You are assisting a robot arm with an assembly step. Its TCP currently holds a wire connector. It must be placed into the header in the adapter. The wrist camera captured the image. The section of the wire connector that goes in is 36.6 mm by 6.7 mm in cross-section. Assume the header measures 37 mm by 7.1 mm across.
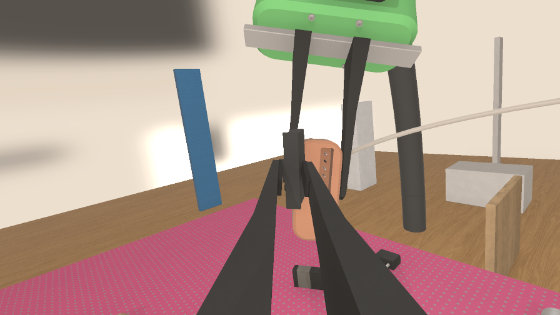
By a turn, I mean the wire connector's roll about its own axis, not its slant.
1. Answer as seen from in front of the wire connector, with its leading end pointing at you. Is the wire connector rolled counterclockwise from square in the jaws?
no

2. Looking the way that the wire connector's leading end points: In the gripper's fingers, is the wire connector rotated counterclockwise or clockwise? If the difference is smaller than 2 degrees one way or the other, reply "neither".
counterclockwise

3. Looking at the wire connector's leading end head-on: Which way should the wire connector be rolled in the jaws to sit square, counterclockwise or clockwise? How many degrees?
counterclockwise, 6 degrees

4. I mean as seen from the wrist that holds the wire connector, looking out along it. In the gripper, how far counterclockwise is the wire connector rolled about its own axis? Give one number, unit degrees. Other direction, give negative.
6

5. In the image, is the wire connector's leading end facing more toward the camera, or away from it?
away
